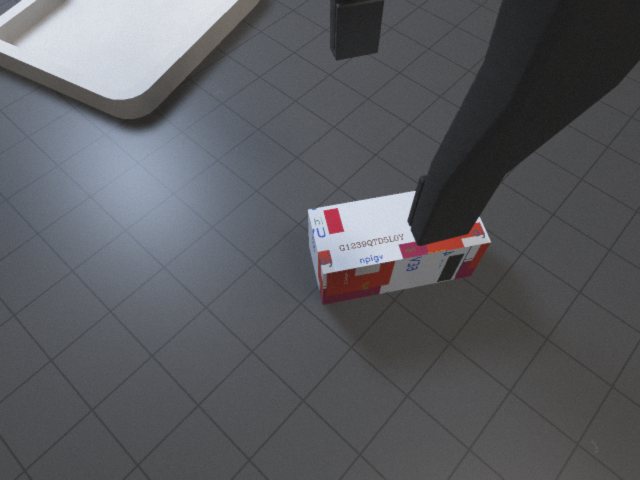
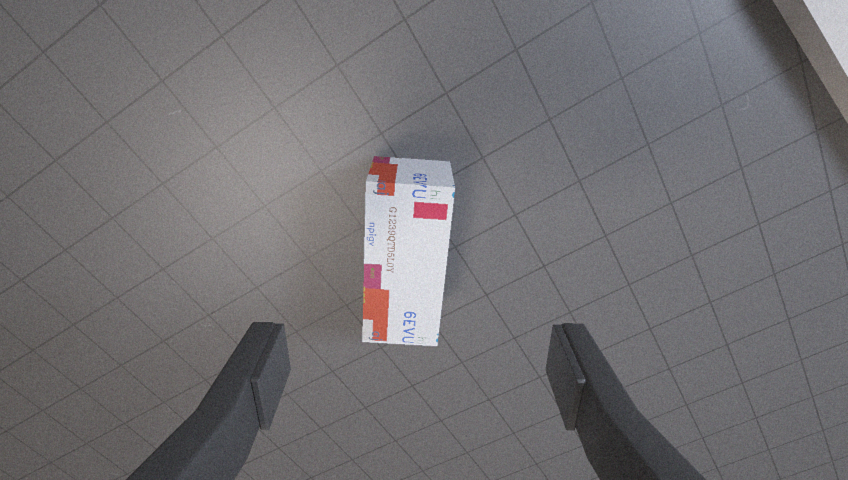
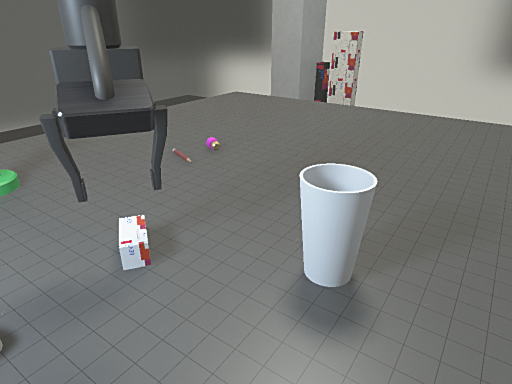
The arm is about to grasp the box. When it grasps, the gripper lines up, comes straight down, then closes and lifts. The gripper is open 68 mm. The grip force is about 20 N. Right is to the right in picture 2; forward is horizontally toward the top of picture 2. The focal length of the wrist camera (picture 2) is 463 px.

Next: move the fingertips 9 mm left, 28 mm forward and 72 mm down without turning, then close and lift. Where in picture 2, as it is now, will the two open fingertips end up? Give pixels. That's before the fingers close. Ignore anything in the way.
(303, 160) and (485, 161)

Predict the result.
It's held firmly, and lifts cleanly.

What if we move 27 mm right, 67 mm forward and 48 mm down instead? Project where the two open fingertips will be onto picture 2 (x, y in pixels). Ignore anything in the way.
(394, 53) and (628, 56)

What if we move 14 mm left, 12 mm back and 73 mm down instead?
(303, 255) and (467, 256)

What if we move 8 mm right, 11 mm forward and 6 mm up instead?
(307, 326) and (590, 327)
